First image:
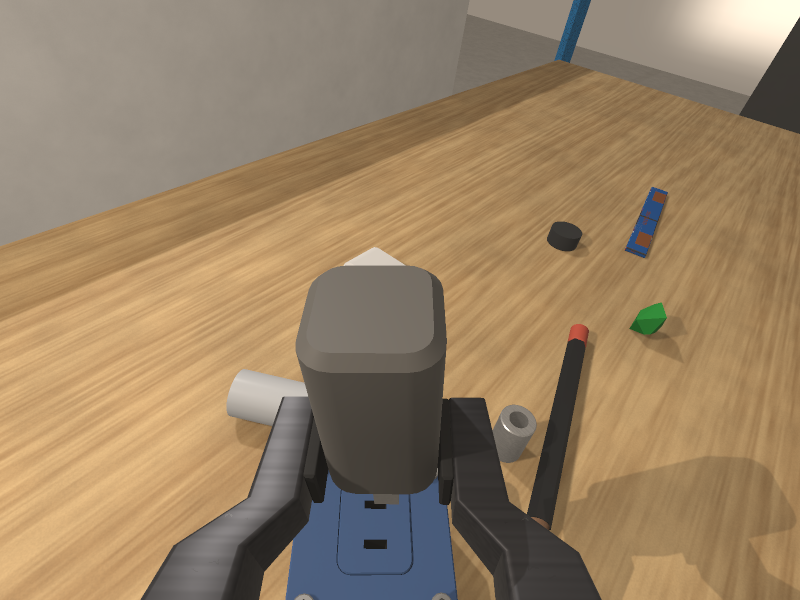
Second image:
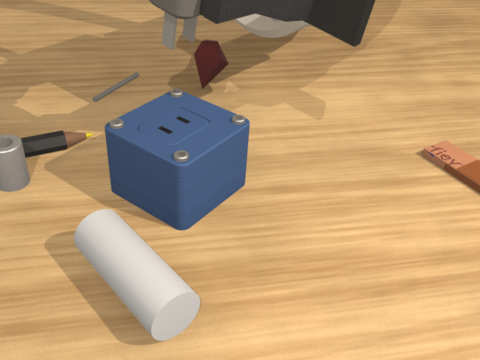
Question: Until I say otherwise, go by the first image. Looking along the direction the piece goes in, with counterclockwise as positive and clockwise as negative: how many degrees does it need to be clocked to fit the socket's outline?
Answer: 3°

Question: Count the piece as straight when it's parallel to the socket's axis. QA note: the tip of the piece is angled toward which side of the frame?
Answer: Right

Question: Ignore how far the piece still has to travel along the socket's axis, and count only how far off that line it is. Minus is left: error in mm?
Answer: 0.8 mm

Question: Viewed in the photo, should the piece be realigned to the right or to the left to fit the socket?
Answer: Left

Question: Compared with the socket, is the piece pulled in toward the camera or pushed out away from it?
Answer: Pulled in

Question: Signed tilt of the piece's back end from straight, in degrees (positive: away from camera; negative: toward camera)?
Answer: -2°

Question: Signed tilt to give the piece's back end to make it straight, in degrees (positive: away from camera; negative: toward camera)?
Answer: +2°

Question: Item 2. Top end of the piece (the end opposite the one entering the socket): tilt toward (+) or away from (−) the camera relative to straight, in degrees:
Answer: 2°
